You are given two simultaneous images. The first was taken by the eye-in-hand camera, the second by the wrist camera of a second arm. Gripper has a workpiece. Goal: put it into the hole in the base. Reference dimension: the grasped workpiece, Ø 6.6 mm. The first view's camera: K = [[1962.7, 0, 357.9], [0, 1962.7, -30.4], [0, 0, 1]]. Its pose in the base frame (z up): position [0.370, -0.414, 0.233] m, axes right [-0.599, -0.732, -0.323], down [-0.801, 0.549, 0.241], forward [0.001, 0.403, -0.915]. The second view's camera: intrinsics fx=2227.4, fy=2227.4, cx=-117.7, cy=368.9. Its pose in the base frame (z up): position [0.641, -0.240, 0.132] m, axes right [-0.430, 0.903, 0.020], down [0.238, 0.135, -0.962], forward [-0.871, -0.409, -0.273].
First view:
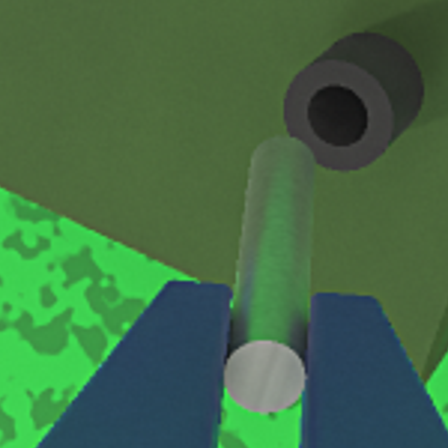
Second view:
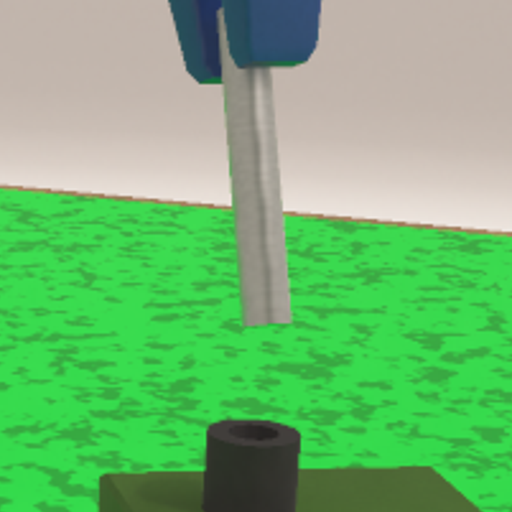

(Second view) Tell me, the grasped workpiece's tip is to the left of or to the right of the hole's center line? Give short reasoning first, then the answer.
Leading end at (266, 325), hole at (253, 432)
Gap along the axis ≈ 15.1 mm
Pushed straight in, it lands at (259, 433)
Its miss has a component of 5.6 px right
Scale that way ≈ 7.48 px/mm
Offset = 5.6 / 7.48 = 0.7 mm
Answer: Right
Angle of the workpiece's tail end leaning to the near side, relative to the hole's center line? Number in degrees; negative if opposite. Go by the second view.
-17
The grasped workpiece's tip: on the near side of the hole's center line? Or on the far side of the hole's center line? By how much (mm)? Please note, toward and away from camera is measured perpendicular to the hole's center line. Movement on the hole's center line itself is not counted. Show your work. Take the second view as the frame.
The second view: leading end at (266, 325), hole at (253, 432)
The first view: leading end at (283, 165), hole at (337, 116)
Let g be the gap along the axis, d the offset away from the second view's camera, and s the offset to the right in the second view
s ≈ 0.7 mm
In the second view it looks 14.4 mm out along the axis: 0.96 g + 0.29 d = 14.4
In the first view it looks 0.0 mm across the axis (down is positive): 0.99 d + 0.15 s = 0.0
Solving: g = 15.0 mm, d = -0.1 mm
Answer: 0.1 mm to the near side
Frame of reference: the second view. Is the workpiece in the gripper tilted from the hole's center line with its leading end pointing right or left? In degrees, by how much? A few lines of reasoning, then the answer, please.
Leading end at (266, 325)
30 mm back along its center line: (249, 103)
If it were straight, that would be at (282, 102)
The difference has a component of 33.5 px left
At about 7.66 px/mm, that's 33.5 / 7.66 = 4.4 mm
Its tail end leans asin(4.4 / 30) = 8° that way, so its leading end points right
Answer: 8 deg right
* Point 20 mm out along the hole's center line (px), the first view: (270, 178)
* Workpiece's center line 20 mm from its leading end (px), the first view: (275, 252)
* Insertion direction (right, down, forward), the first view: [0.32, -0.24, 0.92]
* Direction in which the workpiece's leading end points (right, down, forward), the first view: [0.00, -0.30, 0.95]
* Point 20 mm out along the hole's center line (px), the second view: (263, 289)
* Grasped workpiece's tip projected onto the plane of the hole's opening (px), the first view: (332, 119)
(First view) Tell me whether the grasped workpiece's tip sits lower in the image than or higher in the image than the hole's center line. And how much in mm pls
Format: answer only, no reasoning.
0.5 mm lower
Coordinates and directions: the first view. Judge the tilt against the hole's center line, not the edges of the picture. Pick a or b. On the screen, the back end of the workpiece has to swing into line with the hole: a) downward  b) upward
b
